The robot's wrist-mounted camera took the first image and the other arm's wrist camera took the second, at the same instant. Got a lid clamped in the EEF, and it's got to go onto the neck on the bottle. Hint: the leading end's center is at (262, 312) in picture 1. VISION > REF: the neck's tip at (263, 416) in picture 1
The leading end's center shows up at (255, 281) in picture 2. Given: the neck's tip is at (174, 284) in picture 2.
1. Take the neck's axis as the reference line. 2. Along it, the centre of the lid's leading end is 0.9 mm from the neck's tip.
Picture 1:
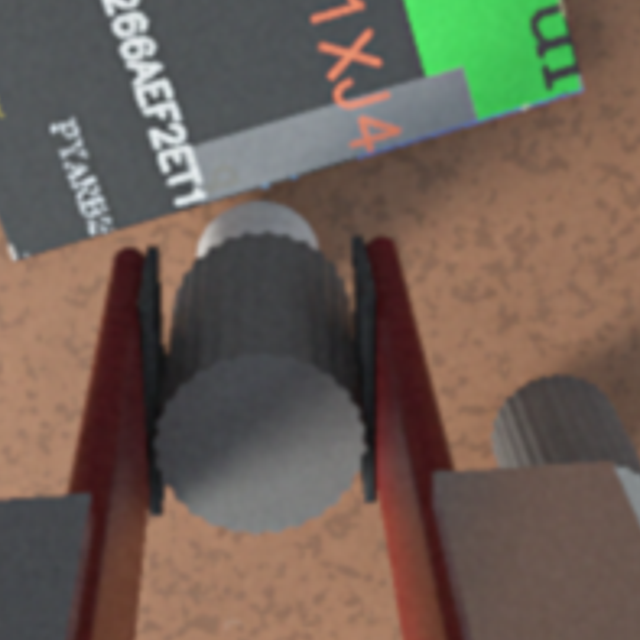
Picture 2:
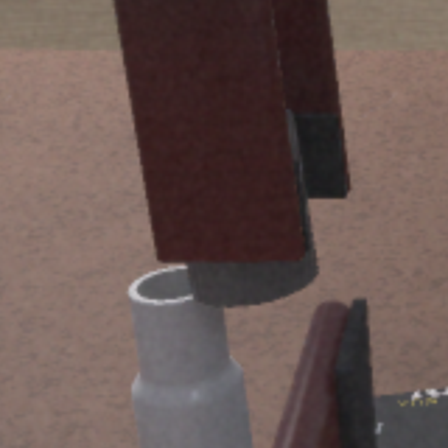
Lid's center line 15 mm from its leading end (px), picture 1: (261, 378)
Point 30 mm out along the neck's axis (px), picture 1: (269, 562)
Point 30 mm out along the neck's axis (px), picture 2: (150, 116)
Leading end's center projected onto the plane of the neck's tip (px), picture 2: (256, 285)
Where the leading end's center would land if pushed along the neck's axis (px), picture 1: (262, 308)
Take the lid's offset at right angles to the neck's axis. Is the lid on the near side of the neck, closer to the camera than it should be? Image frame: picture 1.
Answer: Yes
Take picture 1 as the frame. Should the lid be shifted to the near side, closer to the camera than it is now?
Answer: No
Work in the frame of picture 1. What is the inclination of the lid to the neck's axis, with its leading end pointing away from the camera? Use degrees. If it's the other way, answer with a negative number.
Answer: -3.6
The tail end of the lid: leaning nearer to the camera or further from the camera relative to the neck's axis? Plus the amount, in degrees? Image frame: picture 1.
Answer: 3.6° further
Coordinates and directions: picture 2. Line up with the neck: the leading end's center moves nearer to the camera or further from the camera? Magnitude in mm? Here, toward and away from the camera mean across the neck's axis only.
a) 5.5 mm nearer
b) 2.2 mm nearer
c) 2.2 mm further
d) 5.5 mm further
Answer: d
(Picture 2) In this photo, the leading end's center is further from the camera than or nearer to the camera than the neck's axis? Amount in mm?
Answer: 5.5 mm nearer
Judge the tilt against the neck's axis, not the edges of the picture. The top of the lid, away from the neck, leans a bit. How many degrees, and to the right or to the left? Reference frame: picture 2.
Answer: 2.8° to the left
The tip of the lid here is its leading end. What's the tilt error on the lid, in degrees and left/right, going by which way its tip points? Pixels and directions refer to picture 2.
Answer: 2.8° right
